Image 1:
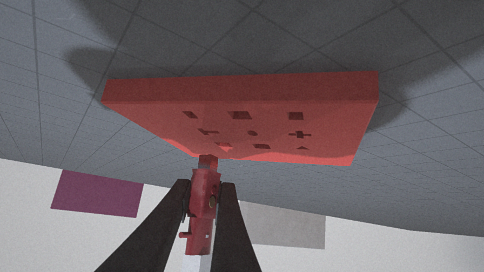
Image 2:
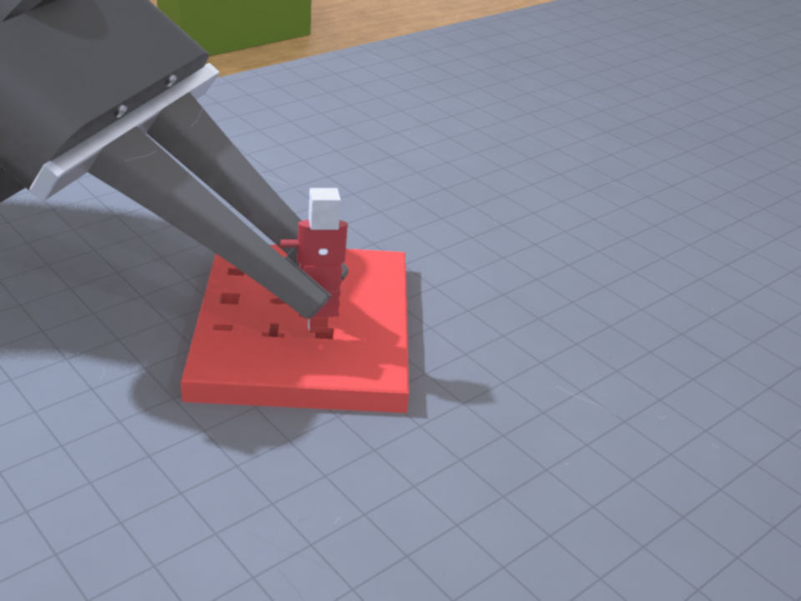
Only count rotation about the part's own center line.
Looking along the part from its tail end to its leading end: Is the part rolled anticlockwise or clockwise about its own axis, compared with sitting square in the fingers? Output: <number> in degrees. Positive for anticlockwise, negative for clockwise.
28
